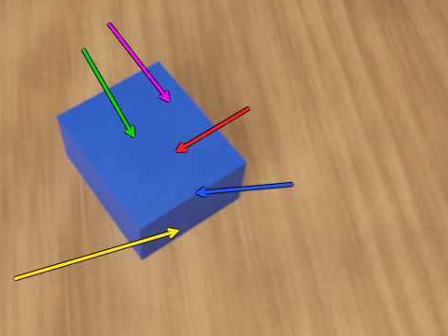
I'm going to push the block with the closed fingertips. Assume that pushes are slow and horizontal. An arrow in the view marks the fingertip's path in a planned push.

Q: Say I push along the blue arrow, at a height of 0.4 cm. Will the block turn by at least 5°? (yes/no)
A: yes
